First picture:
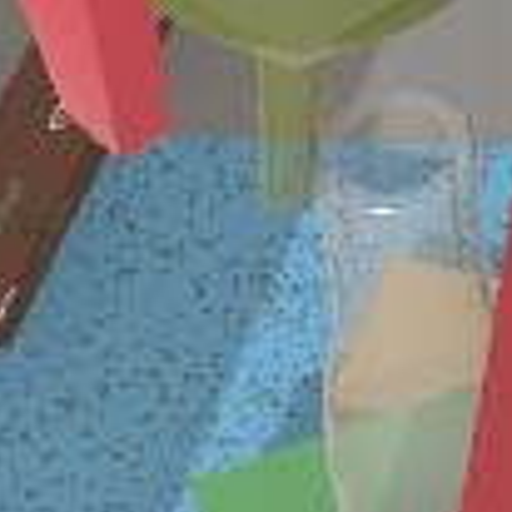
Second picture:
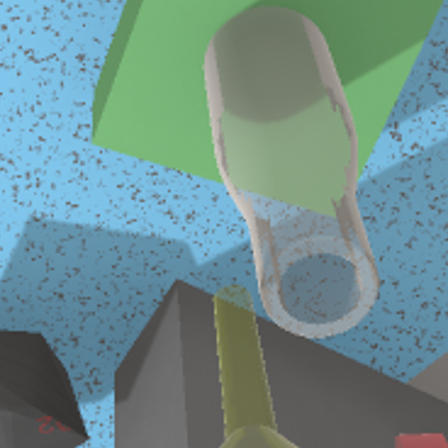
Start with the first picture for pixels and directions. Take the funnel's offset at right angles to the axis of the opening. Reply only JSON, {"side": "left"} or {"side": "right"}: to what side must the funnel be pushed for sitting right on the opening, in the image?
{"side": "right"}

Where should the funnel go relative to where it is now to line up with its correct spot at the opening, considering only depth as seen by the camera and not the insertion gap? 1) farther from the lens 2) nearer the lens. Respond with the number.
1

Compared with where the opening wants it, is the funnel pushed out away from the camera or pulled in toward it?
Pulled in

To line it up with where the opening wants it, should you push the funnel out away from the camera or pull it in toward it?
Push out

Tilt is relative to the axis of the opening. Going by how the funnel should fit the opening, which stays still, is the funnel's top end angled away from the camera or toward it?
The top end is angled 9 degrees toward the camera.

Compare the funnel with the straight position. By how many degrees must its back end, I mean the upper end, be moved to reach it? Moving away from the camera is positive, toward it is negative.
+9°

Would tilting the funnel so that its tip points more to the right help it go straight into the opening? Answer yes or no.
yes
